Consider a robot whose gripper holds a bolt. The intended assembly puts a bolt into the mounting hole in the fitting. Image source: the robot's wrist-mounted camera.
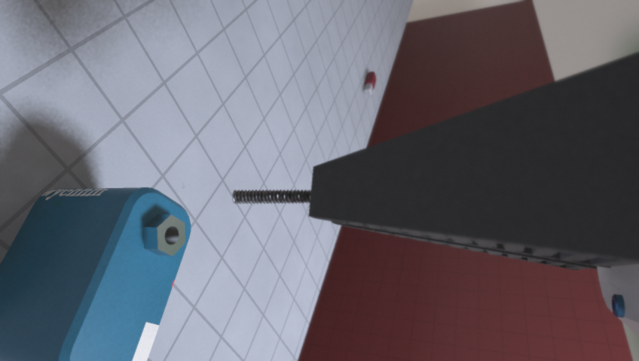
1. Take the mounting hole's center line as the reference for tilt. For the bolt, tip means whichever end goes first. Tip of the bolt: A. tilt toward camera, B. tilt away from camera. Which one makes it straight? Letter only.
B
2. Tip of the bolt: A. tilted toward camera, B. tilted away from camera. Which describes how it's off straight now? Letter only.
A
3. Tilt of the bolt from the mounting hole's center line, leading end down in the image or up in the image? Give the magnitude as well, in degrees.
down, 1 degree
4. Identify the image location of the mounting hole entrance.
(171, 235)
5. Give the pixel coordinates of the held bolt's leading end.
(234, 196)
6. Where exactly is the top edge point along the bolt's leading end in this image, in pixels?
(234, 189)
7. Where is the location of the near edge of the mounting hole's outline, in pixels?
(164, 235)
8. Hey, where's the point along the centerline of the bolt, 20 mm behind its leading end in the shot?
(306, 196)
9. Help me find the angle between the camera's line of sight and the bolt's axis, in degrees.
72 degrees
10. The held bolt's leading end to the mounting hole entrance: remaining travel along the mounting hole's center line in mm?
19.7 mm
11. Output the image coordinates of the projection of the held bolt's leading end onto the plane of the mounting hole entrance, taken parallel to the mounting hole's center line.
(179, 197)
